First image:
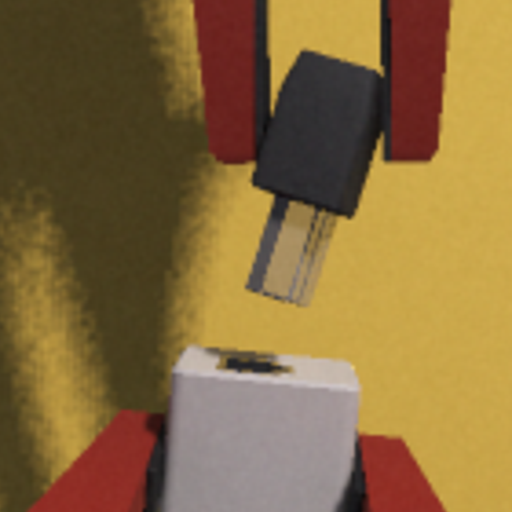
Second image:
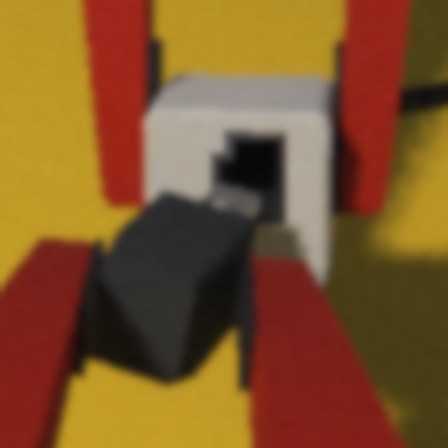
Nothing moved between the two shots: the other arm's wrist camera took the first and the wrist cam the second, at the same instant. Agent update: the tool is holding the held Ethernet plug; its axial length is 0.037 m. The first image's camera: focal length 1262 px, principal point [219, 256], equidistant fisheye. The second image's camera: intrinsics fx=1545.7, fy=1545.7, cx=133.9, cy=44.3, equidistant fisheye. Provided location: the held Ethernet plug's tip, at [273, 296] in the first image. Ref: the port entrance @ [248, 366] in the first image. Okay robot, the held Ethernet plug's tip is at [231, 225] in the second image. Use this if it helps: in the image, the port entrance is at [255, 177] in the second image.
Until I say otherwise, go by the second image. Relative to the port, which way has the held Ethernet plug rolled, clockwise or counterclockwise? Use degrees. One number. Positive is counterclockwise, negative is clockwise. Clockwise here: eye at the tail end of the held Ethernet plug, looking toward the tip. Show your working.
Across its tip, its midline runs from [203, 216] to [260, 234]
Matched to the port, that would run from [202, 222] to [260, 228]
So it's rolled about 12° clockwise
So: -12
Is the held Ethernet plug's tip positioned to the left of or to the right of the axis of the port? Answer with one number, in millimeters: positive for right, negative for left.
-1.4
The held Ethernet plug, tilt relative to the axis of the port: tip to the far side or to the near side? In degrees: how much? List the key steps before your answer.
Tip at [231, 225]
30 mm back along its center line: [159, 301]
If it were straight, that would be at [209, 299]
The difference has a component of 17.6 px to the far side
At about 7.36 px/mm, that's 17.6 / 7.36 = 2.4 mm
Its tail end leans asin(2.4 / 30) = 5° that way, so its tip points to the near side
So: Near side, 5°
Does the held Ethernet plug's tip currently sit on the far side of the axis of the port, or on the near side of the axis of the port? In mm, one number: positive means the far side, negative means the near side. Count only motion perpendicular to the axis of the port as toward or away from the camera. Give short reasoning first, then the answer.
The second image: tip at [231, 225], port at [255, 177]
The first image: tip at [273, 296], port at [248, 366]
Let g be the gap along the axis, d the offset away from the second image's camera, and s the offset to the right in the second image
s ≈ -1.4 mm
In the second image it looks 7.6 mm out along the axis: 0.29 g + 0.96 d + 0.01 s = 7.6
In the first image it looks 11.1 mm out along the axis: 0.99 g + 0.14 d + 0.04 s = 11.1
Solving: g = 10.6 mm, d = 4.7 mm
So: +4.7
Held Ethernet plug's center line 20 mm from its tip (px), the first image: [312, 172]
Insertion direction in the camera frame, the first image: [-0.09, 0.99, 0.06]
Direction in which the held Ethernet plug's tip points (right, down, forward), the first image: [-0.30, 0.95, 0.04]
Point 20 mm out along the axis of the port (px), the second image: [244, 218]
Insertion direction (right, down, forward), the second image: [0.15, -0.20, 0.97]
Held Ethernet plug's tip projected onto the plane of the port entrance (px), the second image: [238, 203]
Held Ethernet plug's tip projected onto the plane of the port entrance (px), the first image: [266, 364]
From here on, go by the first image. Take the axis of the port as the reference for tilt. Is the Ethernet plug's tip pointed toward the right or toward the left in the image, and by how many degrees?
Toward the left, 12°
